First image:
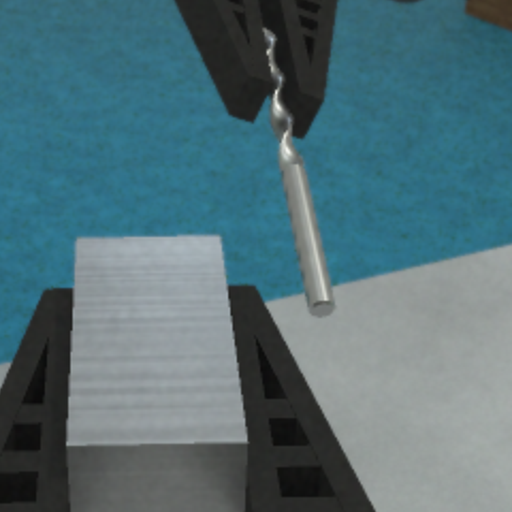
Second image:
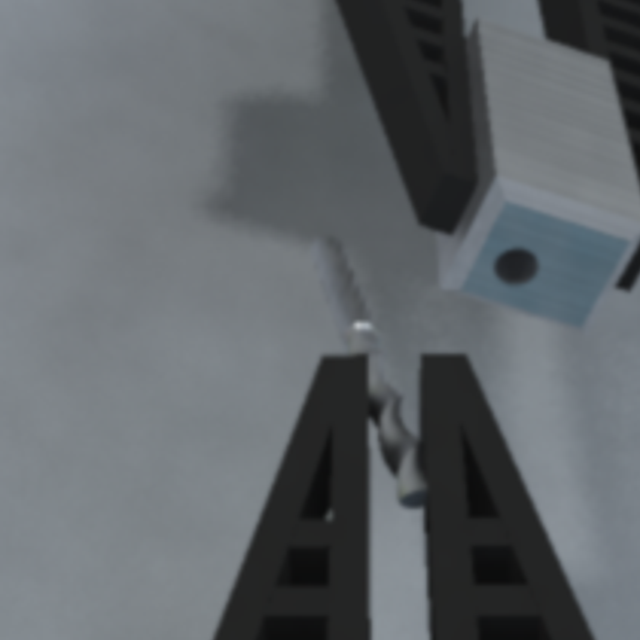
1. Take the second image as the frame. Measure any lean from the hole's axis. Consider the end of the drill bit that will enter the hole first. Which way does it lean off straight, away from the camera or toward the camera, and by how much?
Away from the camera, 14°

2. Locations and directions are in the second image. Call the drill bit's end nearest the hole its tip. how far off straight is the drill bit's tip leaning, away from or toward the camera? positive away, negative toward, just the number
+14°

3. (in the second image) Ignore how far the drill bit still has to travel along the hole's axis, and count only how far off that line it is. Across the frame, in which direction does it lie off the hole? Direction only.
left

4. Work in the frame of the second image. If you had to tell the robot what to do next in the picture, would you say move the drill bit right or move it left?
I'd say move it right.

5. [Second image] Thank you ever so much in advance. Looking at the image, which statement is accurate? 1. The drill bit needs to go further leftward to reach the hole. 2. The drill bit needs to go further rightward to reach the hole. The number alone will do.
2

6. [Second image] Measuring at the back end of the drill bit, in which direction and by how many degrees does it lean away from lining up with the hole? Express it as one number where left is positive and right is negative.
-9°

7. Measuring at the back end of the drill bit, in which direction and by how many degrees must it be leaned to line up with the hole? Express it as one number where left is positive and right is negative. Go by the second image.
+9°

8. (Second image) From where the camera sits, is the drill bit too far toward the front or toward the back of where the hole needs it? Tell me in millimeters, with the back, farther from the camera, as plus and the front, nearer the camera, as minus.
-4.0 mm

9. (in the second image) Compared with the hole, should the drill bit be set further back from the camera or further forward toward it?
Further back

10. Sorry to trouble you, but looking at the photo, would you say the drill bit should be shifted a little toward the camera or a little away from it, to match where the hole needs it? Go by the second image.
away
